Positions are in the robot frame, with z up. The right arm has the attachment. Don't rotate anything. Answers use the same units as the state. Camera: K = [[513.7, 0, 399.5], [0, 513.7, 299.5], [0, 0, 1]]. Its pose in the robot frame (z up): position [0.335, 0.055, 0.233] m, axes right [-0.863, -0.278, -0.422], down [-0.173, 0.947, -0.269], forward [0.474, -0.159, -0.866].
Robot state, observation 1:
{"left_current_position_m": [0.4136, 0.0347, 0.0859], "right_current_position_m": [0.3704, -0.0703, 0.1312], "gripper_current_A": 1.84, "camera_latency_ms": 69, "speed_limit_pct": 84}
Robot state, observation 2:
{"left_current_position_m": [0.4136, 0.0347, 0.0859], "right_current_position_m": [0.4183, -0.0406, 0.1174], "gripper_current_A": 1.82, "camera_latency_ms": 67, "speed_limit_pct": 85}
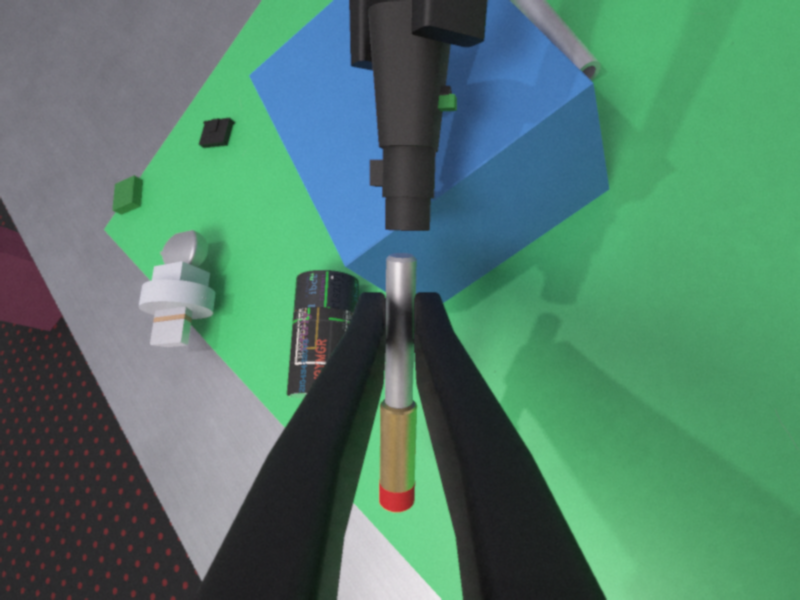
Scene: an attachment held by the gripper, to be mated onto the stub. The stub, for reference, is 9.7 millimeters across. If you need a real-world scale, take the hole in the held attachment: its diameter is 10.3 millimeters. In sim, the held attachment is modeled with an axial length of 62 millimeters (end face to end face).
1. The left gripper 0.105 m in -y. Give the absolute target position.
[0.4136, -0.0703, 0.0859]
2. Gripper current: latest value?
1.82 A
